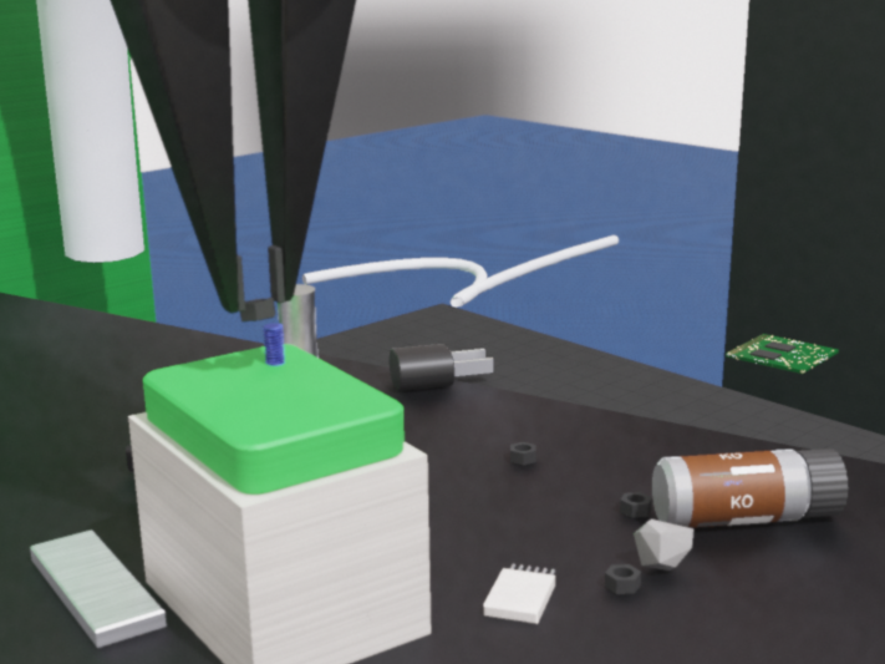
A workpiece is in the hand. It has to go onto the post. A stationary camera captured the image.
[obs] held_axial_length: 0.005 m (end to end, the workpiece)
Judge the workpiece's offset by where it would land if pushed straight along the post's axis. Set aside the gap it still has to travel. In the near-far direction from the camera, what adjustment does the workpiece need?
Move it farther from the camera.

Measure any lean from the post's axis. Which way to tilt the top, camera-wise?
Toward the camera.

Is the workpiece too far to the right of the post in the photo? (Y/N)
N

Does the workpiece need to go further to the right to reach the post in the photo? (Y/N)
Y

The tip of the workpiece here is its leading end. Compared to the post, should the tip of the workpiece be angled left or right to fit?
Left.

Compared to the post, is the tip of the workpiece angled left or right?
Right.

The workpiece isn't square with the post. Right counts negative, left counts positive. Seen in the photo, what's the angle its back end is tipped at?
5.2°
